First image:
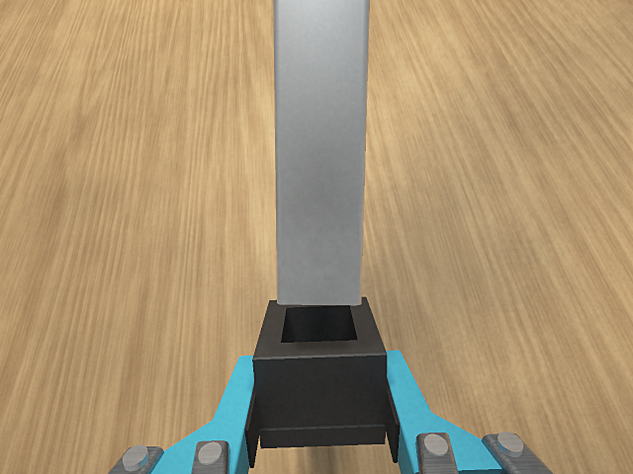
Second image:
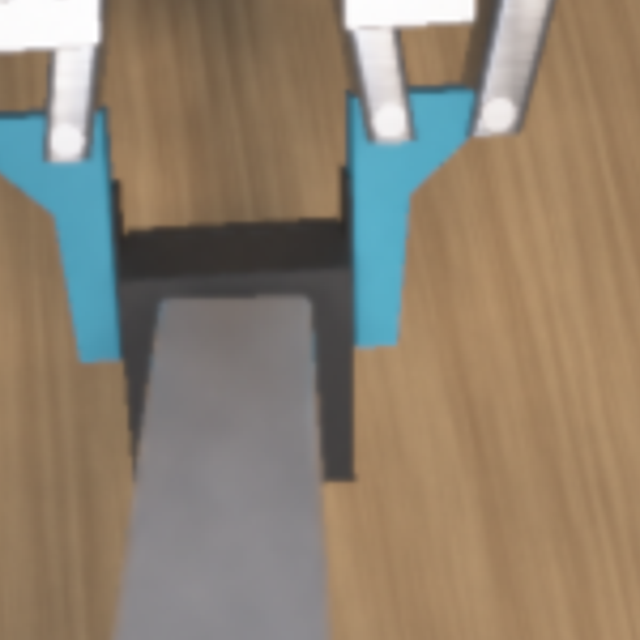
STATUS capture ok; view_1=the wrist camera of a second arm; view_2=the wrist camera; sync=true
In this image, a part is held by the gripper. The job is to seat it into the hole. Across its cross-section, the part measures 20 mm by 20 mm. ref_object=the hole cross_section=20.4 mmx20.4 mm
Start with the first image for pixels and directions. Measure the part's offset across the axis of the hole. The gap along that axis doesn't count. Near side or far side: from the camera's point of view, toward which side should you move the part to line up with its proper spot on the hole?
Far side
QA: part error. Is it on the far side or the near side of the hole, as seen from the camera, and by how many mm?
Near side, 7.8 mm
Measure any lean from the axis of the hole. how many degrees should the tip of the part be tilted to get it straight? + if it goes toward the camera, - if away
-6°
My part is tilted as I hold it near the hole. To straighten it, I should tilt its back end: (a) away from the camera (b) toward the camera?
b
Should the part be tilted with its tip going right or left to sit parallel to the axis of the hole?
right
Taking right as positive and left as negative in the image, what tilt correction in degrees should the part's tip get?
2°
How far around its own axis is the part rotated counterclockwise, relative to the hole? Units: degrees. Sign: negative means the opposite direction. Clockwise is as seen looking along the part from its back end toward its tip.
-1
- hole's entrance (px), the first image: (318, 322)
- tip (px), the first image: (319, 291)
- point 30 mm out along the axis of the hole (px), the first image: (315, 222)
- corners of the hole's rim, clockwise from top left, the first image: (286, 307), (349, 305), (357, 340), (280, 342)
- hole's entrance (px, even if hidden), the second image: (239, 385)
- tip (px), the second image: (236, 366)
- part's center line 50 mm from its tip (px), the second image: (228, 578)
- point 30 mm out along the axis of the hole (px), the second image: (244, 470)
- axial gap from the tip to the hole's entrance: 13.2 mm
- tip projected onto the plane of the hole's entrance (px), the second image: (234, 334)
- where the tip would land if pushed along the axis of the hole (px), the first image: (320, 336)
